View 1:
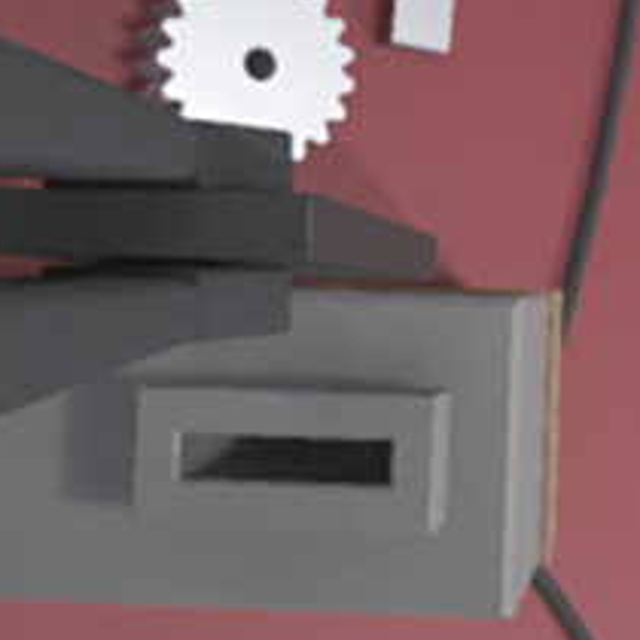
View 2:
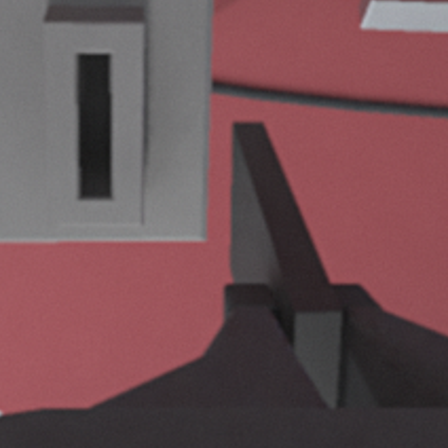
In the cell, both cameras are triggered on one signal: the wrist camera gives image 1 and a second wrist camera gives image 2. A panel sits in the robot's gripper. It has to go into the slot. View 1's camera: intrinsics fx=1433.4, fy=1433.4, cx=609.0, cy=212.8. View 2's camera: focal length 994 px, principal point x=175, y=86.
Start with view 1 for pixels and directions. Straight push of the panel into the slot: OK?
No. Shift the panel 10.1 mm left and 31.4 mm toward the bottom of the picture. Then push it straight in.
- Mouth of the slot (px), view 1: x=283, y=459
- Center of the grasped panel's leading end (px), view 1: x=326, y=256
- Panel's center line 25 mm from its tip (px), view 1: x=280, y=248
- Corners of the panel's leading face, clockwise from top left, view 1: x=217, y=233, x=437, y=236, x=436, y=280, x=216, y=276
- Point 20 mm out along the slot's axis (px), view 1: x=246, y=475
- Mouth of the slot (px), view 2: x=94, y=128
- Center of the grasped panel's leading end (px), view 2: x=245, y=195
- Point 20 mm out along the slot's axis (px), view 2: x=91, y=163
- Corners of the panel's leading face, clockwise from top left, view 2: x=231, y=121, x=263, y=120, x=259, y=265, x=229, y=266
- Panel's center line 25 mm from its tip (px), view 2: x=263, y=251
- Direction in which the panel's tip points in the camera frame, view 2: [-0.06, -0.31, 0.95]
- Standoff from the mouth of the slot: 15.4 mm
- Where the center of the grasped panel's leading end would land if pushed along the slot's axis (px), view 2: x=238, y=166
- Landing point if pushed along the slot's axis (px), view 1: x=349, y=259
